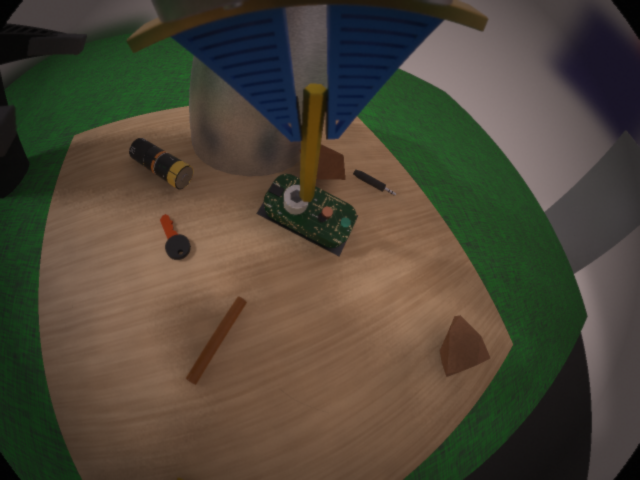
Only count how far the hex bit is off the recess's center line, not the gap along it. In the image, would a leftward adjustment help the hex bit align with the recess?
Yes
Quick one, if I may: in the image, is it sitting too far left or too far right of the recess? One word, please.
right
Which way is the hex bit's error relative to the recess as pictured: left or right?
Right
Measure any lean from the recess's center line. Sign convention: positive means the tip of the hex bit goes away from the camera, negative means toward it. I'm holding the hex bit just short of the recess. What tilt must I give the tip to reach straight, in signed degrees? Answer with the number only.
5.7
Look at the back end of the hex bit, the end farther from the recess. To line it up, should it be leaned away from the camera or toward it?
Toward it
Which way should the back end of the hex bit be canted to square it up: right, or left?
It should be canted right.
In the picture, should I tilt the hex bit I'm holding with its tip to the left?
Yes
